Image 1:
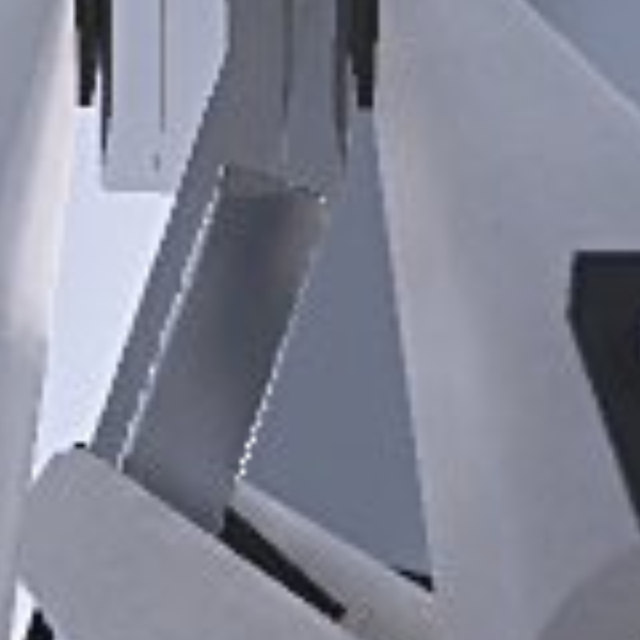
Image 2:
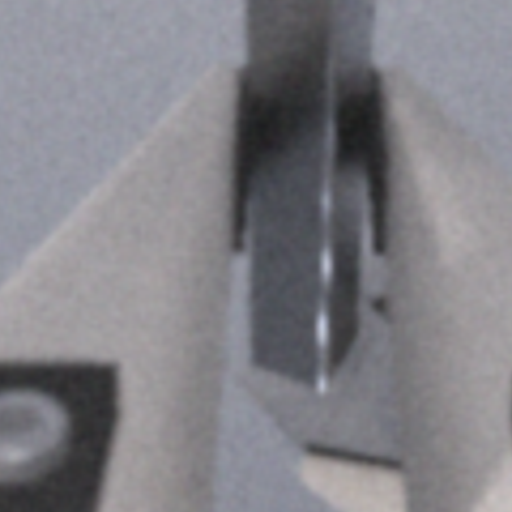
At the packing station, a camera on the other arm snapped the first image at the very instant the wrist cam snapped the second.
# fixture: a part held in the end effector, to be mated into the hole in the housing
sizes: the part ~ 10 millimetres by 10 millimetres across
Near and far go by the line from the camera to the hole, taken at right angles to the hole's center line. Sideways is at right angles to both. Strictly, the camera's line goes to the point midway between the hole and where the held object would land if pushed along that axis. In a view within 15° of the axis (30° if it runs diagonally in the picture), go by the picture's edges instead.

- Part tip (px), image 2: [304, 348]
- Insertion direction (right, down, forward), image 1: [0.01, -0.97, -0.25]
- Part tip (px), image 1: [277, 181]
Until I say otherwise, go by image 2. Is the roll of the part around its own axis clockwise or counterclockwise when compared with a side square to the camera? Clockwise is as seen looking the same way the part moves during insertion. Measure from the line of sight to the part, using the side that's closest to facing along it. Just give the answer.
Clockwise
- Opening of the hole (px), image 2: [333, 327]
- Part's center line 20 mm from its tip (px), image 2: [306, 230]
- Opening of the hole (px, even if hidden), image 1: [222, 146]
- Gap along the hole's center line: 3.3 mm
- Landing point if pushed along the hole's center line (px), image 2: [315, 361]
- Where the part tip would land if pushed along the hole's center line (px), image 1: [278, 146]
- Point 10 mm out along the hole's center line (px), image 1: [221, 250]
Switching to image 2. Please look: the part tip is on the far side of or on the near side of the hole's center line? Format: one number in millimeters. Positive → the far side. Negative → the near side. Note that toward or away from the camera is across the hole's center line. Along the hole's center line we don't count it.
-2.3
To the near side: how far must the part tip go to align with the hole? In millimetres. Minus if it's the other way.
-2.3
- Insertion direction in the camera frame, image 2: [0.44, 0.61, 0.66]
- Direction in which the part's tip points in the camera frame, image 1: [0.34, -0.94, 0.09]
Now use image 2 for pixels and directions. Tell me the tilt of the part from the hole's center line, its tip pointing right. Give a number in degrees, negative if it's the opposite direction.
-26.3
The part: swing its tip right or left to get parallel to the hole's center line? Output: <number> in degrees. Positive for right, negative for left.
26.3
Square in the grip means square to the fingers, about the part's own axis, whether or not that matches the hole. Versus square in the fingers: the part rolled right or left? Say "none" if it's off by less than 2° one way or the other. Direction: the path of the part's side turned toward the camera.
Left
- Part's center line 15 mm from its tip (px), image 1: [221, 343]
